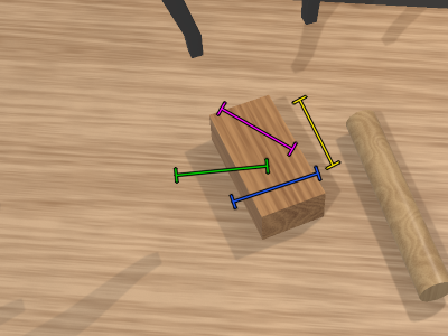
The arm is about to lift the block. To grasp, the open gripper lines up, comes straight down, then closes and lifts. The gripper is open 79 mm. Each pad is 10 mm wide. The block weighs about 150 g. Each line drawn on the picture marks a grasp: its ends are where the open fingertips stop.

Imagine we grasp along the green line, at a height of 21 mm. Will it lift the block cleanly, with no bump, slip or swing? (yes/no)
no
